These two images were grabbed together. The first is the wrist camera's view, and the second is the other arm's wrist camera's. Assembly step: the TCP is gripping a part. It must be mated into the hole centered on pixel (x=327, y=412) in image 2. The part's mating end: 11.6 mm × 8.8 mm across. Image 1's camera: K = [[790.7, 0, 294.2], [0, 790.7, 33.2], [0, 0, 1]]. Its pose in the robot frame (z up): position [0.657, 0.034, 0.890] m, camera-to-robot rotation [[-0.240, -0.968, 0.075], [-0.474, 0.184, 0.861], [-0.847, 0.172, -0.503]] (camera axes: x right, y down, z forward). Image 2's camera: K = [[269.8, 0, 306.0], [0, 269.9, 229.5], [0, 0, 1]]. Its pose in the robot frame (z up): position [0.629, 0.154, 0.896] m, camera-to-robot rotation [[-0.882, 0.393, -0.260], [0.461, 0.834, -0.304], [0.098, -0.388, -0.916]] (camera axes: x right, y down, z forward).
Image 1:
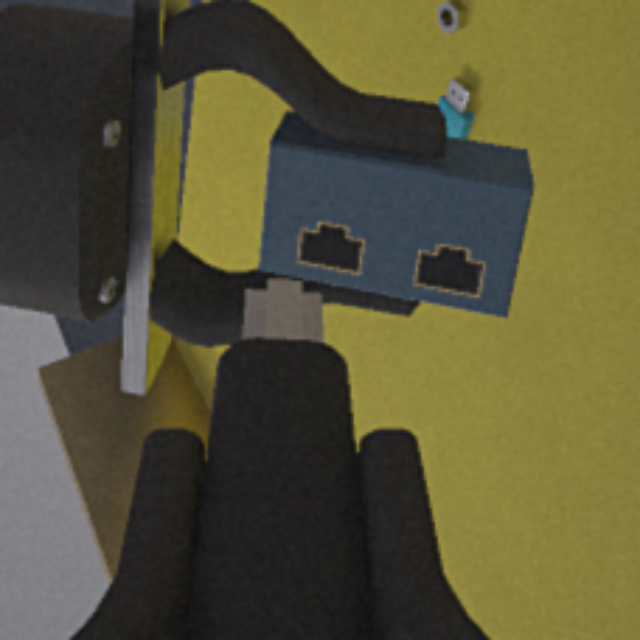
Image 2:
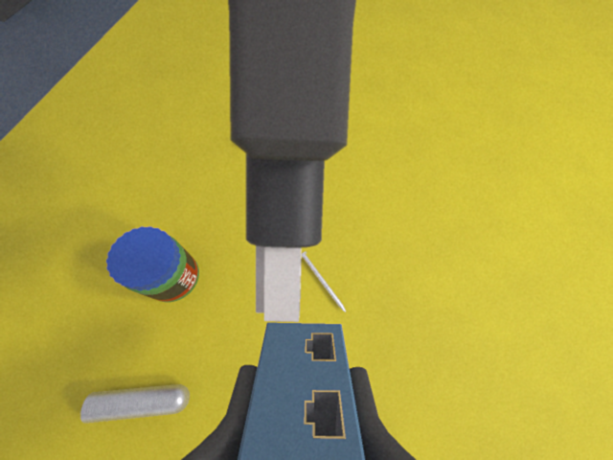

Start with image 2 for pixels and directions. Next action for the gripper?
Swing the part's rear end 11.8 degrees nearer to the camera, pivoting on its tip. Shift the part 11 mm to the right and 4 mm further from the camera. Then push it straight in.
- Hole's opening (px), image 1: [330, 251]
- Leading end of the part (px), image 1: [282, 308]
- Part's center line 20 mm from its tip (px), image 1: [281, 406]
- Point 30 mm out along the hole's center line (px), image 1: [303, 348]
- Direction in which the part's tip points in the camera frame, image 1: [-0.01, -0.31, 0.95]
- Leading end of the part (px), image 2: [283, 308]
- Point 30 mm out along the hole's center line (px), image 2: [333, 320]
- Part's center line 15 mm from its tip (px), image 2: [285, 239]
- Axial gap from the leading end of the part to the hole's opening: 36 mm
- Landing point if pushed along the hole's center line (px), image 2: [285, 424]
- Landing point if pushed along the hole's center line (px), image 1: [319, 199]
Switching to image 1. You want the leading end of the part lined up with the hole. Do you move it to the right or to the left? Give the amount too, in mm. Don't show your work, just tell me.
5 mm right
